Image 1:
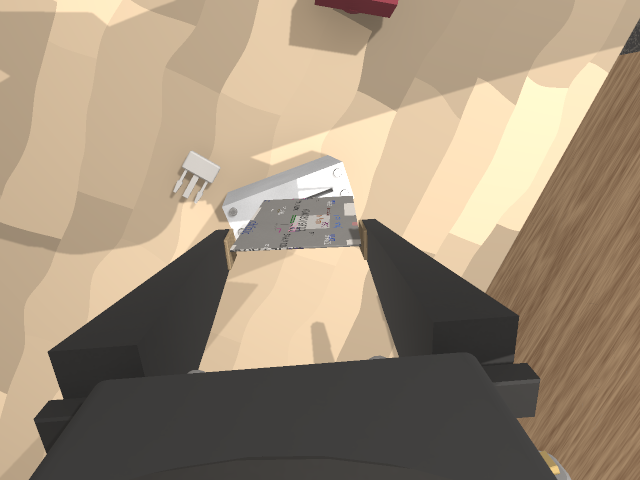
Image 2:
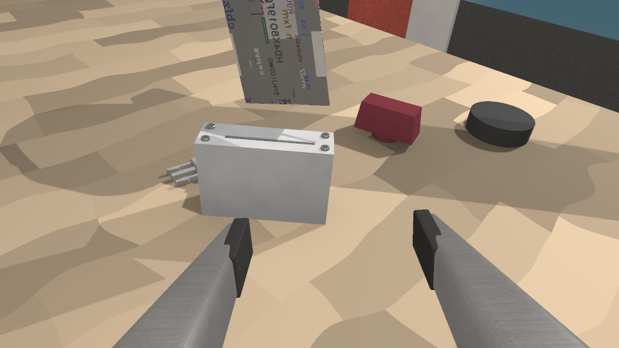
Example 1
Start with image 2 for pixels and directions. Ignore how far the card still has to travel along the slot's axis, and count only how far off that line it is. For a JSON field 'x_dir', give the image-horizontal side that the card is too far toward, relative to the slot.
right

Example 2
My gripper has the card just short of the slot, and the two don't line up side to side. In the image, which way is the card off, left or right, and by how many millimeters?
Right, 10 mm

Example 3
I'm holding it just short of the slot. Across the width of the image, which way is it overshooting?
To the right.

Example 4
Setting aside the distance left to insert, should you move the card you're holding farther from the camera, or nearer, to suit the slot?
Nearer

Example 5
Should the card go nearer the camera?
Yes

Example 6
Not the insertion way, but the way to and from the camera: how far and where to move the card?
4 mm closer to the camera

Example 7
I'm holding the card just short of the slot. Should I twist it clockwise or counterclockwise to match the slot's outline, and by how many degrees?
Counterclockwise, 16 degrees.

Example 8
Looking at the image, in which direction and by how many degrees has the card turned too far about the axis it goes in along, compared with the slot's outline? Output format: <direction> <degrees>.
clockwise 16

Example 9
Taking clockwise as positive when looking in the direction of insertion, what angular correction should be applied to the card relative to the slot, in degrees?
-16°

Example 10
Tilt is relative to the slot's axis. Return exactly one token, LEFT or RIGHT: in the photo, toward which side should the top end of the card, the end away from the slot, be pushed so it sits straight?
RIGHT

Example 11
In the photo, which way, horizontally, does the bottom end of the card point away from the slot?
Right

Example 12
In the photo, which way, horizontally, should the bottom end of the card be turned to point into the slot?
Left

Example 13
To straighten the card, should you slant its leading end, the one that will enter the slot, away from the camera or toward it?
away

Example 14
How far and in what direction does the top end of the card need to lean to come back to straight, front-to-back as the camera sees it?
2° toward the camera

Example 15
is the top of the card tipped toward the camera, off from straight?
no
